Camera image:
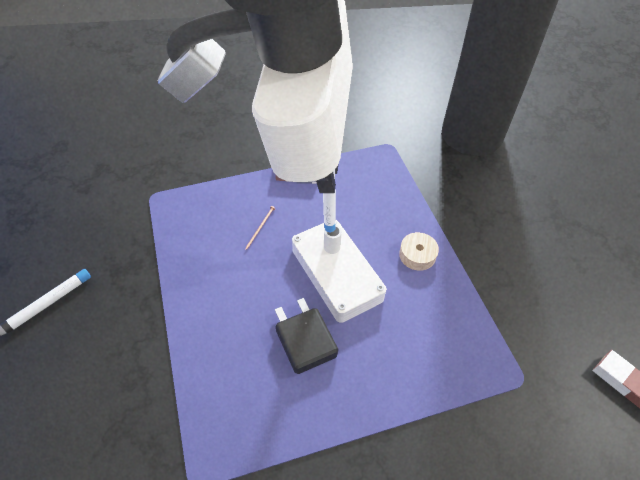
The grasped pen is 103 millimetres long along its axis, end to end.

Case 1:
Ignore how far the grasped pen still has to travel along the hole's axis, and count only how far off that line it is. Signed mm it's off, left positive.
2.8 mm

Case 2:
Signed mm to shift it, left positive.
-2.8 mm

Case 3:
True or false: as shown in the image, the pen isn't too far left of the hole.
False

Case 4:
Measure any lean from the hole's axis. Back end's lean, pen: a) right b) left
b

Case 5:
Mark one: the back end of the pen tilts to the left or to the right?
left

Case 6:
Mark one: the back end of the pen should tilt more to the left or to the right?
right
